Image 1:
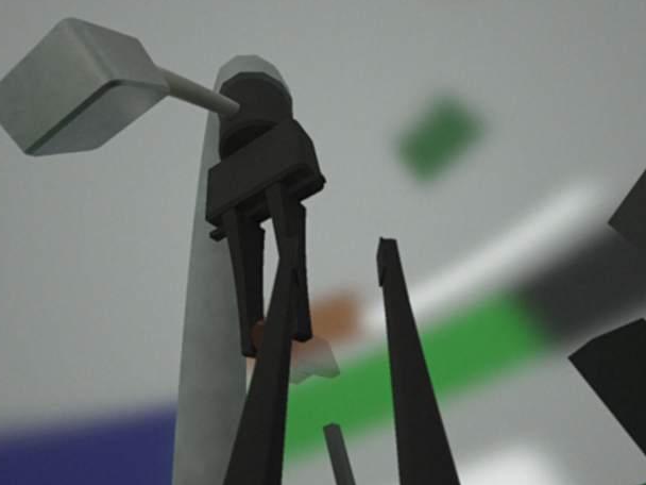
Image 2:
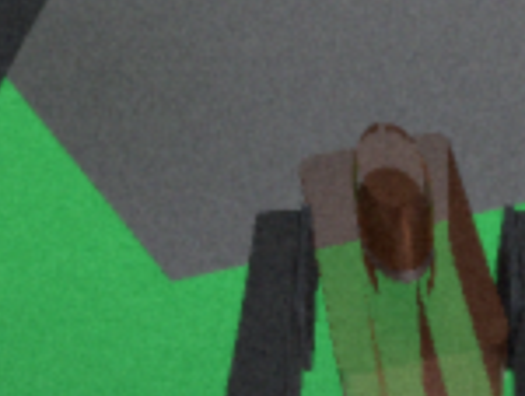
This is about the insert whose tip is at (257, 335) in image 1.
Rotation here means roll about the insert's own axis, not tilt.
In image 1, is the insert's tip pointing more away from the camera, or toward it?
toward

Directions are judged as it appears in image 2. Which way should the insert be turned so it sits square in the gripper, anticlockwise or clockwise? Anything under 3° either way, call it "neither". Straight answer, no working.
clockwise

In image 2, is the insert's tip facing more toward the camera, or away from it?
toward
